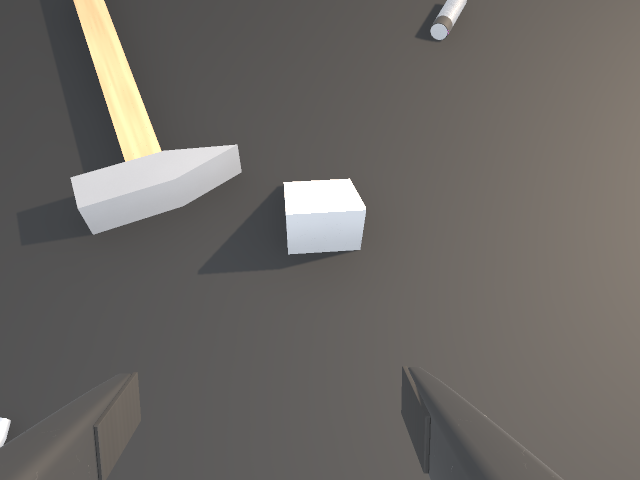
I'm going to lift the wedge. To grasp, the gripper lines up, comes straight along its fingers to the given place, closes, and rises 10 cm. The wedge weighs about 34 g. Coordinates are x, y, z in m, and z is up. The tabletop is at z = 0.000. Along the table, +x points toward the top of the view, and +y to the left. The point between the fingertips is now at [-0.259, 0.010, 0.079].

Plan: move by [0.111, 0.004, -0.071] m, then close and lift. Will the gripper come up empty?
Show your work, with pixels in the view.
Open fingertips: [208, 233] and [356, 231]
Their height above the table: 0.009 m
Way in: a finger hits the wedge at [359, 222].
Answer: Yes

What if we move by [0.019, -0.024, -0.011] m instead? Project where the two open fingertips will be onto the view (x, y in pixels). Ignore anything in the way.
[229, 353] and [459, 348]

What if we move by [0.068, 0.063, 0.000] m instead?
[5, 215] and [218, 212]

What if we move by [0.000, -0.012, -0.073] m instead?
[215, 453] and [404, 447]

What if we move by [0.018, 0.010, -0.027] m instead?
[142, 369] and [358, 365]

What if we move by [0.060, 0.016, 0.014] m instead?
[118, 209] and [347, 206]

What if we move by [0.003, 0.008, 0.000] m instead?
[115, 384] and [374, 378]

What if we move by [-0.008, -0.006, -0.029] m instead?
[176, 448] and [408, 441]
